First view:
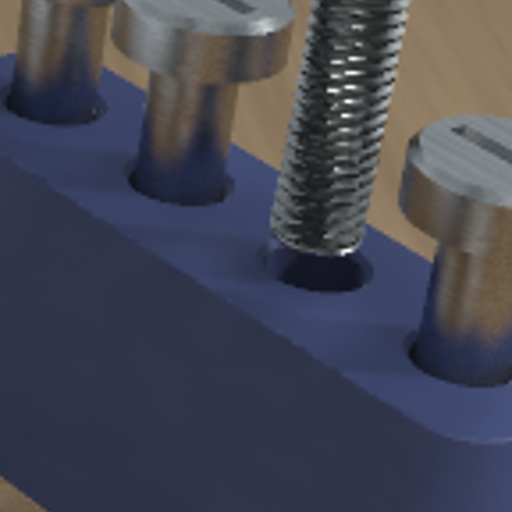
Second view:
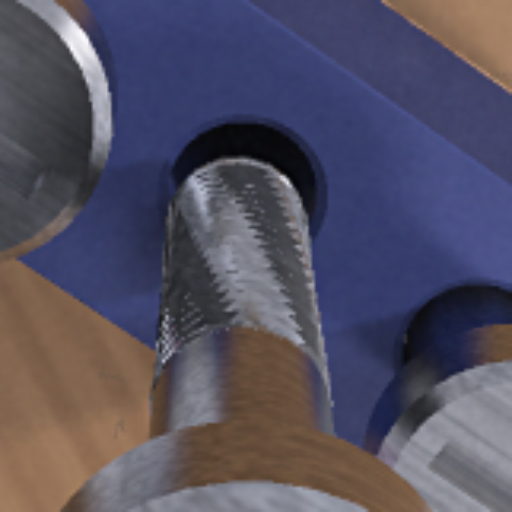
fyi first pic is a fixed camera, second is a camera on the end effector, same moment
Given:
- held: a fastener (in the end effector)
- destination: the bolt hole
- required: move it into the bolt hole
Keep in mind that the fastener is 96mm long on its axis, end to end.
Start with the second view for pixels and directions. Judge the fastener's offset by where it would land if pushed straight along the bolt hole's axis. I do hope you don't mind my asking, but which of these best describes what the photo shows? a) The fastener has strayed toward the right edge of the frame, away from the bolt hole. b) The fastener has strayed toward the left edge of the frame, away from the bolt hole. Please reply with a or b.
b

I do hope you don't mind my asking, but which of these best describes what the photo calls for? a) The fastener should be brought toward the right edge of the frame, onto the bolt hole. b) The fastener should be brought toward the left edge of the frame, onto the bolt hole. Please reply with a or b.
a

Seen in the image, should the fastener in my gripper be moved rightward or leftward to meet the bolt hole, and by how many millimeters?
Rightward, 1 mm

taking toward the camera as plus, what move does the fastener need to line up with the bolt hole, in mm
+1 mm

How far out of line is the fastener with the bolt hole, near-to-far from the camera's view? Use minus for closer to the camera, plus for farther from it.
+1 mm
